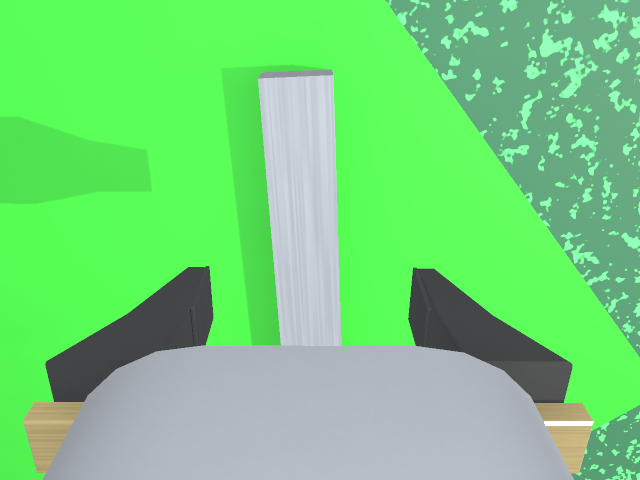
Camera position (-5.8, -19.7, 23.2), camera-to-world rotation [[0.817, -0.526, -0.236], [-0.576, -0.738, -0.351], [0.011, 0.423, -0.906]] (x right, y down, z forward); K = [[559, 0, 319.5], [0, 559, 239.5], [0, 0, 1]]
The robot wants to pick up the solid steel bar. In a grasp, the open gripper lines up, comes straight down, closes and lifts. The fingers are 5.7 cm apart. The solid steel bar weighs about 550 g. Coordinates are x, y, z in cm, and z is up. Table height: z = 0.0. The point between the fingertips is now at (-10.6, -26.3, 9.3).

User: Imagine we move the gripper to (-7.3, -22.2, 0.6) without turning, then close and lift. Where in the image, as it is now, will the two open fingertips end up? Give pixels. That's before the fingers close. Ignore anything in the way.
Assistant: (247, 59) and (394, 61)

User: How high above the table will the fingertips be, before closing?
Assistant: 0.6 cm

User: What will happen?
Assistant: It swings in the fingers, since they grip too far from its center of mass.

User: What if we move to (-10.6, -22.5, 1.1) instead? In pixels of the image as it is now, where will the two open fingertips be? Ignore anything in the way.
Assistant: (184, 119) and (328, 121)

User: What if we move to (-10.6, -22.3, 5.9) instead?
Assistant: (148, 147) and (328, 149)

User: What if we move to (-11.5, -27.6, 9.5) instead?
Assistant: (213, 342) and (406, 343)

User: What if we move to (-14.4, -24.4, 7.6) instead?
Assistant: (89, 281) and (269, 282)

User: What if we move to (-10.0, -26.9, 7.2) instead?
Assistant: (250, 262) and (427, 263)

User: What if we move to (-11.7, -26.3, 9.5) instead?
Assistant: (181, 315) and (379, 316)

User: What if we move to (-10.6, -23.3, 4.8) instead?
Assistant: (176, 163) and (344, 165)

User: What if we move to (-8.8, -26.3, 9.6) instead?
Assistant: (260, 265) and (467, 266)
